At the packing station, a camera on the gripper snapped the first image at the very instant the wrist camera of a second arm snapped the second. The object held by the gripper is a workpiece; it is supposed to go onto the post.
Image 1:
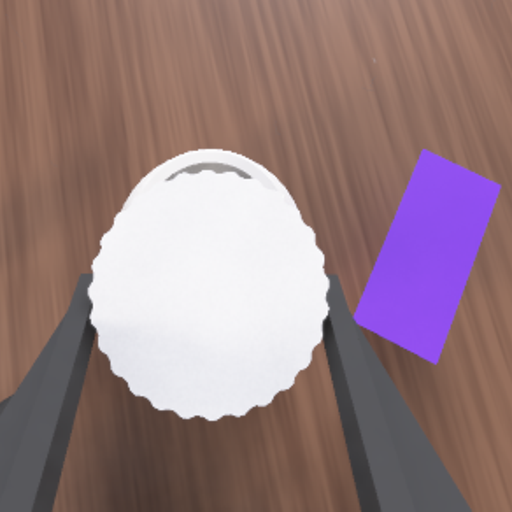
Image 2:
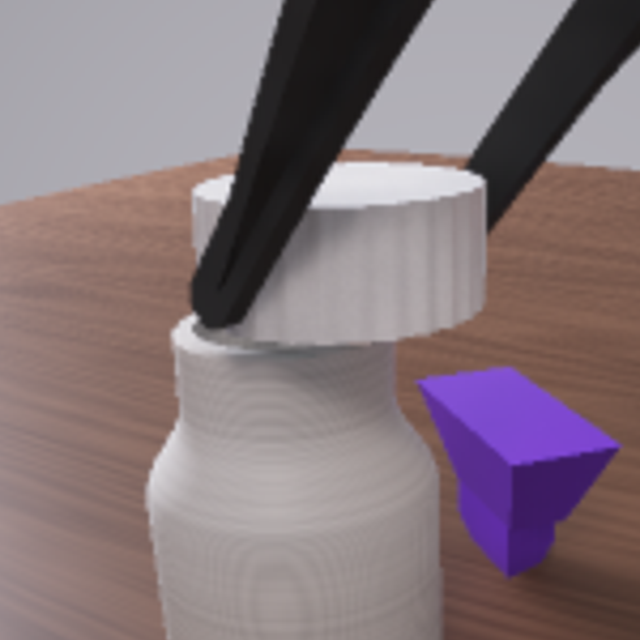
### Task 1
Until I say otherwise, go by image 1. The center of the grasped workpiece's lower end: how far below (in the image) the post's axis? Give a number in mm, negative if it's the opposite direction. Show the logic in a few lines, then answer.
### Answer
Lower end at (209, 293), post at (210, 227)
Gap along the axis ≈ 6.4 mm
Pushed straight on, it lands at (209, 295)
Its miss has a component of 68.5 px toward the bottom of the picture
Scale that way ≈ 4.21 px/mm
Offset = 68.5 / 4.21 = 16.3 mm
Answer: 16.3
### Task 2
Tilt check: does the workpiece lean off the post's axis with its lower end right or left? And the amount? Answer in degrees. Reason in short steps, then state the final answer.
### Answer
Lower end at (209, 293)
20 mm back along its center line: (209, 287)
If it were straight, that would be at (209, 287)
The difference has a component of 0.0 px left
At about 4.95 px/mm, that's 0.0 / 4.95 = 0.0 mm
Its top leans asin(0.0 / 20) = 0° that way
Answer: 0°
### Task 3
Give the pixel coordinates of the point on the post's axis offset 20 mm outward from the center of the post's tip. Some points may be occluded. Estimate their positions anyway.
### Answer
(210, 212)
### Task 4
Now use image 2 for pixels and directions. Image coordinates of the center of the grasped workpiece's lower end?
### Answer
(342, 302)
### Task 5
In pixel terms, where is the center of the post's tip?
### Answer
(282, 322)
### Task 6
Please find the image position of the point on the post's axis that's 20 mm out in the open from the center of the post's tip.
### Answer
(277, 213)
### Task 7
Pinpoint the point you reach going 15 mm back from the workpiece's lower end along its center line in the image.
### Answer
(339, 215)
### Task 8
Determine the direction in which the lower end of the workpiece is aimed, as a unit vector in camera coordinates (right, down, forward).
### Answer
[0.00, 0.94, 0.33]
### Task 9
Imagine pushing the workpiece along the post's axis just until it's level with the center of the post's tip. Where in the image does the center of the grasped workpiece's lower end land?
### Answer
(343, 338)
